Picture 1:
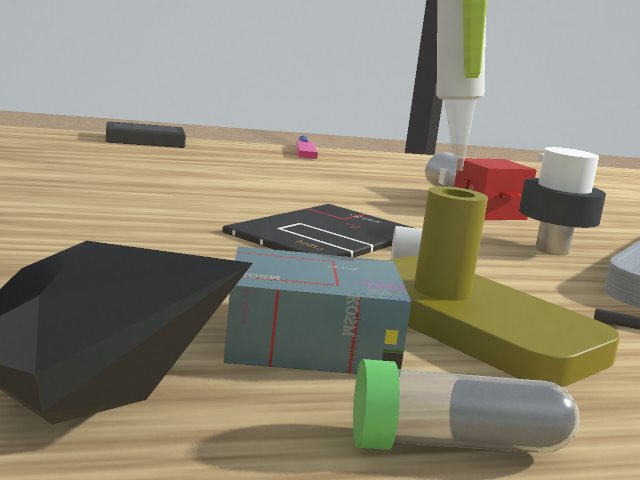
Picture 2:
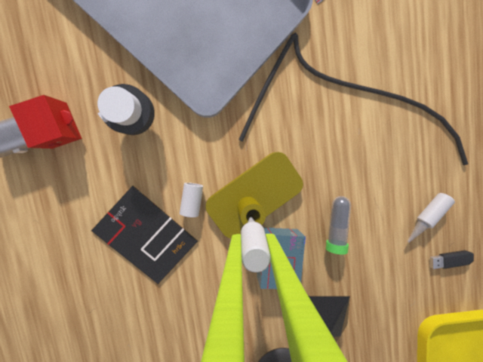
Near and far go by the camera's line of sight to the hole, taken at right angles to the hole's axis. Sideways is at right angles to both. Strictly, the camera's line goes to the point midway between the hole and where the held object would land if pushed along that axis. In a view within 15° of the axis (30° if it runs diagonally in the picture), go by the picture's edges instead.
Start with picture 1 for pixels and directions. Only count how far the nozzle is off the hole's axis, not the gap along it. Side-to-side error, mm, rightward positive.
-0.9 mm
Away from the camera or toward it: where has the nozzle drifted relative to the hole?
Away from it
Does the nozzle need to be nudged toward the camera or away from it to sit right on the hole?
Toward it
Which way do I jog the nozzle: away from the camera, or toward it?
toward
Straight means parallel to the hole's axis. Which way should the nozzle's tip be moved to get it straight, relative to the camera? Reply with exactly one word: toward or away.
away
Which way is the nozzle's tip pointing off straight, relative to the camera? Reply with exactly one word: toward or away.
toward
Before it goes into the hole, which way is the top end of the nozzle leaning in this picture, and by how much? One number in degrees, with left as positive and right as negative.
8°
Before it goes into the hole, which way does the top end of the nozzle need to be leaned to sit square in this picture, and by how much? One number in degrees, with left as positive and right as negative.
-8°
